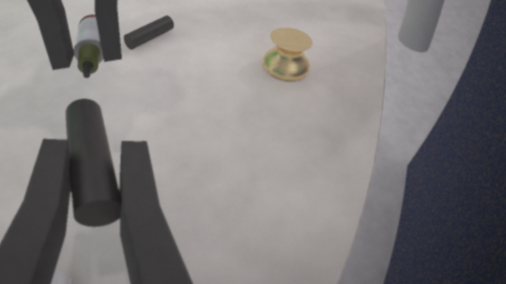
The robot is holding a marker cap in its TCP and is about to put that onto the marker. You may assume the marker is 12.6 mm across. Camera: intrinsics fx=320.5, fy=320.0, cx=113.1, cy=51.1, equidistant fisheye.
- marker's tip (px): [86, 75]
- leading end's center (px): [83, 112]
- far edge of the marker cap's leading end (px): [81, 126]
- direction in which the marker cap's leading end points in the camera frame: [-0.16, -0.46, 0.87]
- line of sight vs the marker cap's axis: 39°

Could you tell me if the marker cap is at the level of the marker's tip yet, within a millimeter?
no
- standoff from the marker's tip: 25.3 mm
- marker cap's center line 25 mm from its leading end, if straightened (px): [78, 154]
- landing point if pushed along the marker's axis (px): [87, 79]

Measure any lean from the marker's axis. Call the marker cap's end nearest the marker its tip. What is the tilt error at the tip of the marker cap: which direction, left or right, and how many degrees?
Left, 9°

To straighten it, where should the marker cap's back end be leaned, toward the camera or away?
It should be leaned away from the camera.

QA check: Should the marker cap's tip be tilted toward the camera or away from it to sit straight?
The tip should be tilted 5° toward the camera.

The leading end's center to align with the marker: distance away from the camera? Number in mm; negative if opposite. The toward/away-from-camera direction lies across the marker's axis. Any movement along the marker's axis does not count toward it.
-2.7
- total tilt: 10°
